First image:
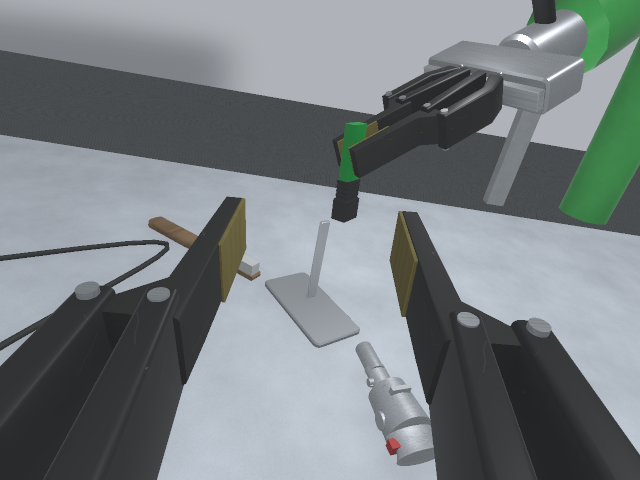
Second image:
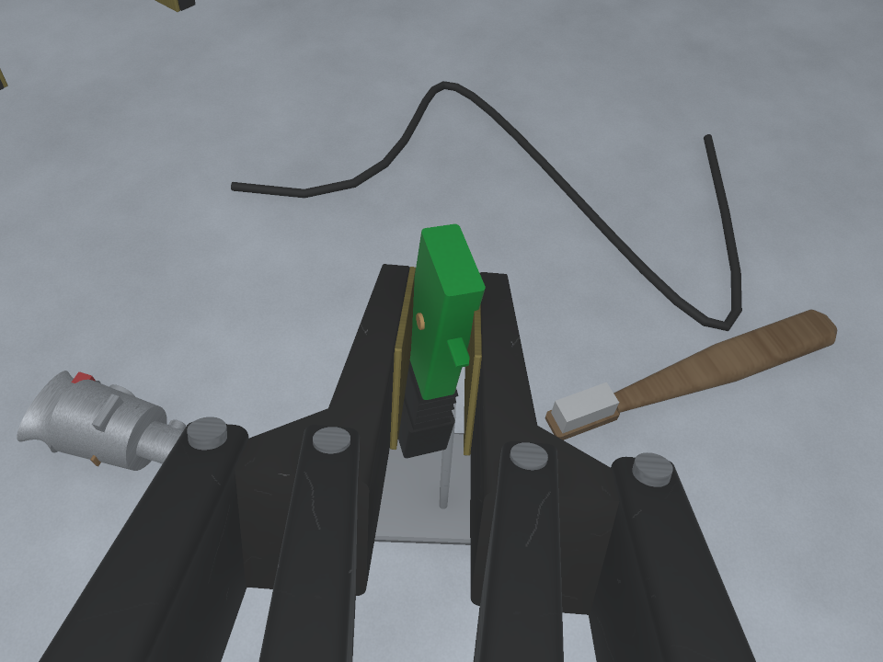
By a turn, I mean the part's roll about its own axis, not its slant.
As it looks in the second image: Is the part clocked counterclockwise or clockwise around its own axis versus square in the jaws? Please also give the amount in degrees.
21° counterclockwise
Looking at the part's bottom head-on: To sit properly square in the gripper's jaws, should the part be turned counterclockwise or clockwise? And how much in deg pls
21° counterclockwise
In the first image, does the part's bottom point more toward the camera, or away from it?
away
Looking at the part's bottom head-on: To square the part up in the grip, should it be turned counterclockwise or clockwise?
counterclockwise
